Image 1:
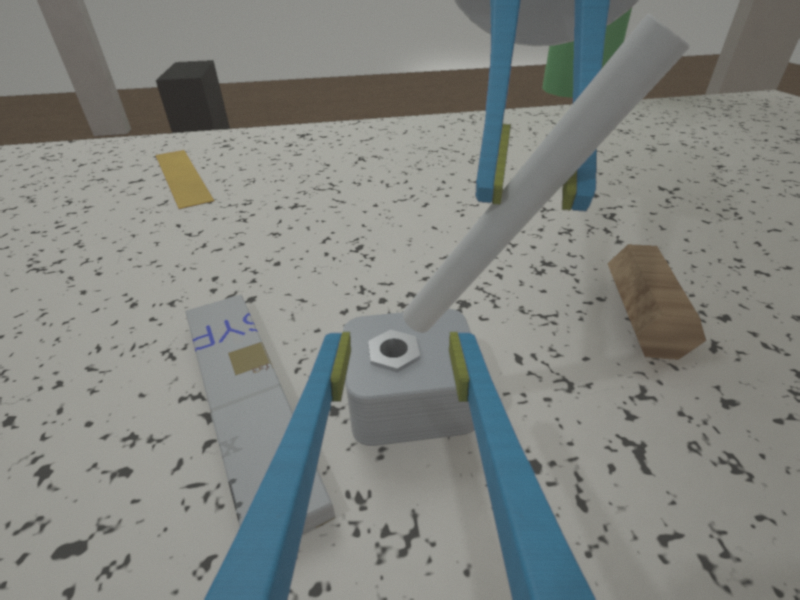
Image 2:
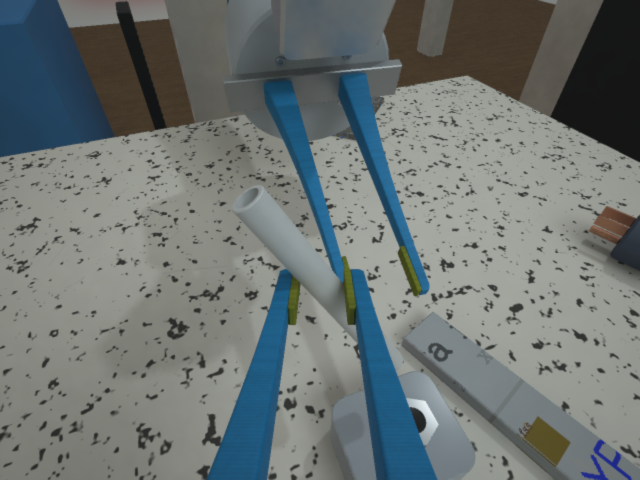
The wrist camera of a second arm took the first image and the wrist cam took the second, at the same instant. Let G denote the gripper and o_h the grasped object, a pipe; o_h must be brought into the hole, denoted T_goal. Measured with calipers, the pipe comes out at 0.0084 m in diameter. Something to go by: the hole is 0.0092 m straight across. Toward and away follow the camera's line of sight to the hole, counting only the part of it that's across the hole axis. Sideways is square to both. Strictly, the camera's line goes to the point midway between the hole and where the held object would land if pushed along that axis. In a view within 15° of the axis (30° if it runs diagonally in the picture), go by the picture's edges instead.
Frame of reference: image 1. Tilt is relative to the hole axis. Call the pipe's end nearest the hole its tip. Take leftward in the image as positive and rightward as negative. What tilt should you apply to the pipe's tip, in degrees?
-30°
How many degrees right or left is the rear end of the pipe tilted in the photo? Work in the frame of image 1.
30° right.
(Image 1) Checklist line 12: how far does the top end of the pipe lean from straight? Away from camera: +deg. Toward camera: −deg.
-9°
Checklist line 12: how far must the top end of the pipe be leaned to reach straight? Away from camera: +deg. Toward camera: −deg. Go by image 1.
9°
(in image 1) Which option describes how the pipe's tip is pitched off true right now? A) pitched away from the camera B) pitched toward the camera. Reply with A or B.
A
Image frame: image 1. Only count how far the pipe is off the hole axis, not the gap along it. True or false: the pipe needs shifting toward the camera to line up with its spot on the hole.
False
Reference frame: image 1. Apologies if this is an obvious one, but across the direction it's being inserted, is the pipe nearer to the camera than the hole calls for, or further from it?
nearer
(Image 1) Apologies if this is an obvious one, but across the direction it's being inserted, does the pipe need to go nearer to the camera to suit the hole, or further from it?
further
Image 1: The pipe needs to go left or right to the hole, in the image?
Left
